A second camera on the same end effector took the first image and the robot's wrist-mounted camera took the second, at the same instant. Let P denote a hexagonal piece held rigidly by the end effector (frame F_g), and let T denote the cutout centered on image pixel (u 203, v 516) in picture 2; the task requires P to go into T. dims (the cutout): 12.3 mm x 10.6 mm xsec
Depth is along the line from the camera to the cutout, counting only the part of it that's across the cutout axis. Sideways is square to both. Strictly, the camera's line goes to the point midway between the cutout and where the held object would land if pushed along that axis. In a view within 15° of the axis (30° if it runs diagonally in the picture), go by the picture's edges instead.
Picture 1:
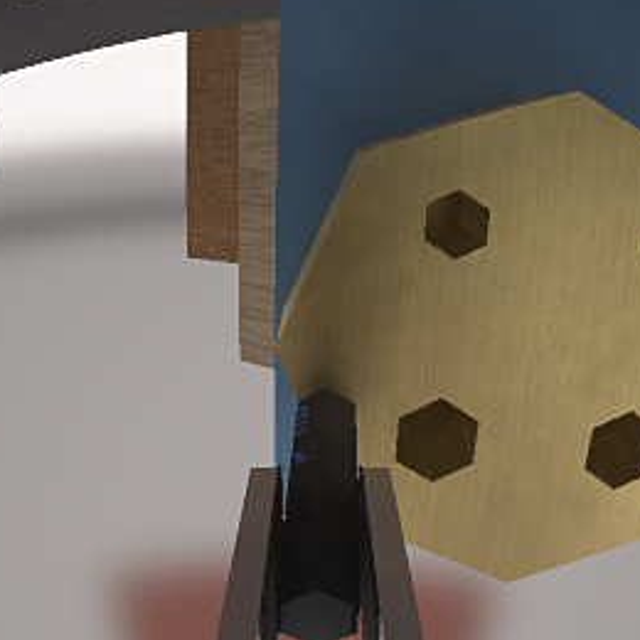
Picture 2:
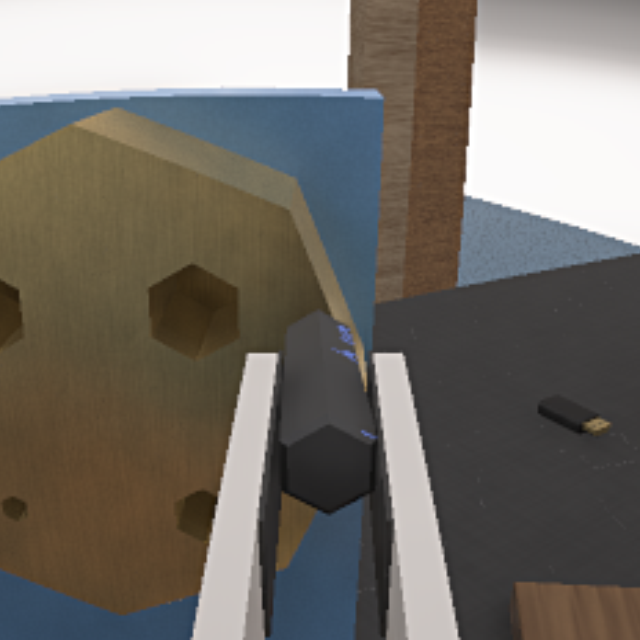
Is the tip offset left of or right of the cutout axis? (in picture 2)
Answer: Right

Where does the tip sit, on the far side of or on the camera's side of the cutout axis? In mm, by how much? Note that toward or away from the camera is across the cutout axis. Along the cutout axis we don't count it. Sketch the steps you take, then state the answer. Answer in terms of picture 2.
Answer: Picture 2: tip at (318, 343), cutout at (203, 516)
Picture 1: tip at (326, 415), cutout at (457, 224)
Let g be the gap along the axis, d the offset away from picture 2's camera, and s the offset to the right in picture 2
s ≈ 14.9 mm
In picture 2 it looks -31.5 mm out along the axis: 0.57 g + 0.82 d - 0.07 s = -31.5
In picture 1 it looks 40.6 mm across the axis (down is positive): -0.93 d + 0.36 s = 40.6
Solving: g = 1.1 mm, d = -37.9 mm
So: 37.9 mm to the camera's side

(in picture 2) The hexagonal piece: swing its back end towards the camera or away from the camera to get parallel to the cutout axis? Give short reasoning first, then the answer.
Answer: If it were straight, the hexagonal piece would be seen about 22° from end-on
It's seen about 15° from end-on
Its back end leans 22 - 15 = 7° towards the camera, so its tip points away from the camera
So: Away

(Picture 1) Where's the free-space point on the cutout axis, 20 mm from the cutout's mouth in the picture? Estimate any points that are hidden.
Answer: (482, 242)

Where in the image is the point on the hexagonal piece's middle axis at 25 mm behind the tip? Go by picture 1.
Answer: (322, 496)

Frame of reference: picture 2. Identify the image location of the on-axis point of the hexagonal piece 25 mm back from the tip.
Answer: (322, 390)

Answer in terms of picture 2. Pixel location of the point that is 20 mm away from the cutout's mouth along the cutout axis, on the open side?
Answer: (188, 584)

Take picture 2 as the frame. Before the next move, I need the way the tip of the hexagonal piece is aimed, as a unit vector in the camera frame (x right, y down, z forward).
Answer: [-0.03, -0.36, 0.93]

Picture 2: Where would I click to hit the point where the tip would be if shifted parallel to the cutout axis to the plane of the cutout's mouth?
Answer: (318, 341)

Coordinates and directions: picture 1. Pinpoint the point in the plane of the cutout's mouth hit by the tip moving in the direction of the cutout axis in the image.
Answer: (326, 413)

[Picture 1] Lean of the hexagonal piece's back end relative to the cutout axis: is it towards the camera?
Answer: No

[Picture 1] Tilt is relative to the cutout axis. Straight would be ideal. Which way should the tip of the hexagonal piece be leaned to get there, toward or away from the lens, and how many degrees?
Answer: Away from the lens, 6°
